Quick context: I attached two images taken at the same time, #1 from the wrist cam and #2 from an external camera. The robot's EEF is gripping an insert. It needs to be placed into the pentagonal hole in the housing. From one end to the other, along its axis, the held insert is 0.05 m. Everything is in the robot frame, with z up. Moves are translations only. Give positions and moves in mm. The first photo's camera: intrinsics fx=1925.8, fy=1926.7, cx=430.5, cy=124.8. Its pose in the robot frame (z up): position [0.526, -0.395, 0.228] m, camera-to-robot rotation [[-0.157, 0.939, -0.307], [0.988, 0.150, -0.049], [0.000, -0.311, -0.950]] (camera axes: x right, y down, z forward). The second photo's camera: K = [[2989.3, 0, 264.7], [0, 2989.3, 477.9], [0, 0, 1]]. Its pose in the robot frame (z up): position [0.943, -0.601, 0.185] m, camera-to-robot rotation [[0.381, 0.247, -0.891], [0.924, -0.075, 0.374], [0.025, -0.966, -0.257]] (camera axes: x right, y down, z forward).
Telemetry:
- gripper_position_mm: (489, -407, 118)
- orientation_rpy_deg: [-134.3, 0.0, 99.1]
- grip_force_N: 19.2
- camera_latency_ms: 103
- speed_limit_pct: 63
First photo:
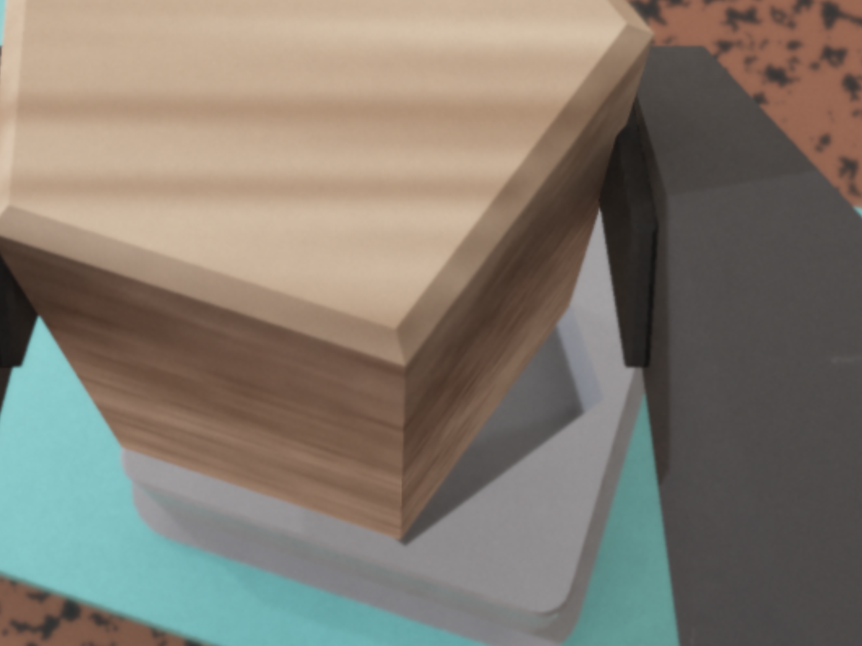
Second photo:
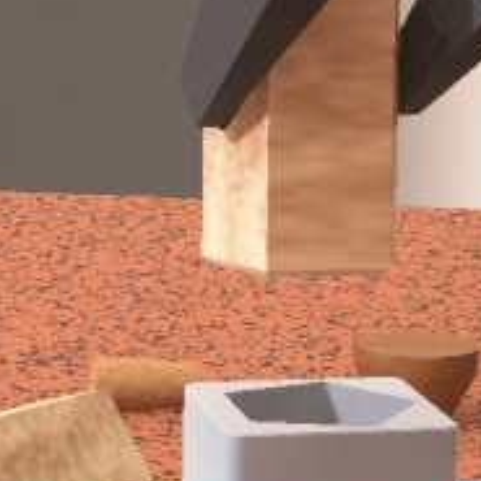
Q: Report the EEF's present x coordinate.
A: 489
